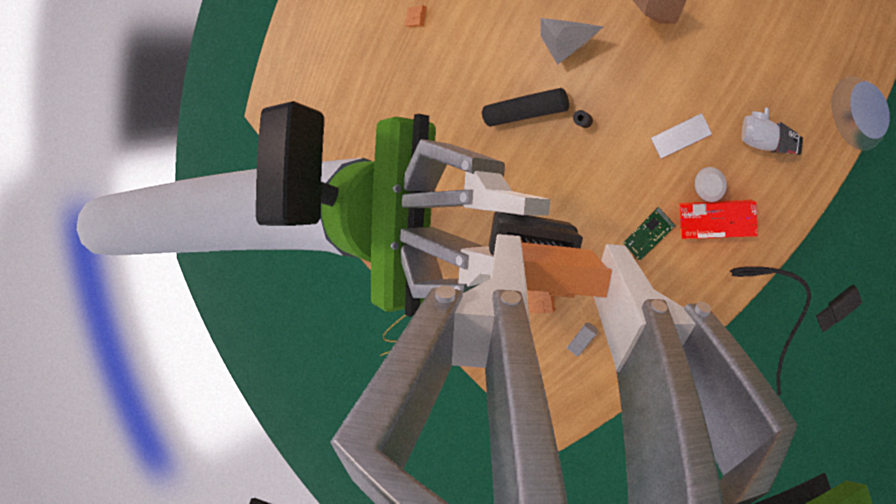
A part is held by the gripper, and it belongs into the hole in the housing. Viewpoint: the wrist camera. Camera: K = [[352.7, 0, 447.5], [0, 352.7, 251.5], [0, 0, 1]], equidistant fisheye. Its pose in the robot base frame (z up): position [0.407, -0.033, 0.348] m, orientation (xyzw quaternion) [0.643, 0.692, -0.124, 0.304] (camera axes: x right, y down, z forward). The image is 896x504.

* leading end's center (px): x=555, y=257
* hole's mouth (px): x=539, y=248
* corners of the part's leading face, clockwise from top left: x=520, y=242, x=591, y=249, x=587, y=271, x=517, y=264
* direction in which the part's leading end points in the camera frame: [0.17, -0.25, 0.95]
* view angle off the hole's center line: 18 degrees
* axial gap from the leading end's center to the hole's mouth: 10 mm
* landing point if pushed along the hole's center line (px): x=549, y=250

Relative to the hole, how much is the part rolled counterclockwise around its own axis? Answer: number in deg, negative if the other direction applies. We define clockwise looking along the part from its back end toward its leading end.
4

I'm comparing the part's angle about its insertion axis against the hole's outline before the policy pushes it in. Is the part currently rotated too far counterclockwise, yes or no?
Yes.

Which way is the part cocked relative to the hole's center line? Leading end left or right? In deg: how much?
5 degrees right

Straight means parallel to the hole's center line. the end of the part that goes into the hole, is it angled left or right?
right

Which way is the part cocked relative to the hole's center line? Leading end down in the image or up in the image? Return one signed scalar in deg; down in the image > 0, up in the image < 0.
1

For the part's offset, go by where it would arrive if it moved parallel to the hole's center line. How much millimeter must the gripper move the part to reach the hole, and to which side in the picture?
4 mm to the left

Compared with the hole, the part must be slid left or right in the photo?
Left

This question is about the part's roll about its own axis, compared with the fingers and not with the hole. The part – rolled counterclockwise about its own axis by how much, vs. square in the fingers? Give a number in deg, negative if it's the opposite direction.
0

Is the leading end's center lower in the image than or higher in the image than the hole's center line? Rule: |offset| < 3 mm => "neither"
neither

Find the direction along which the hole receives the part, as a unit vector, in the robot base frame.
[0.00, -0.51, -0.86]

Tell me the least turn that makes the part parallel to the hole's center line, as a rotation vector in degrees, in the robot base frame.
[-5, 1, 0]

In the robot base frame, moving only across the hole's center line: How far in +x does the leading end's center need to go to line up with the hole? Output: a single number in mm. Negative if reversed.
-1

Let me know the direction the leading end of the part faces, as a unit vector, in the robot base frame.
[0.01, -0.43, -0.90]
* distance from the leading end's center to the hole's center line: 4 mm
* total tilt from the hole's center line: 5 degrees
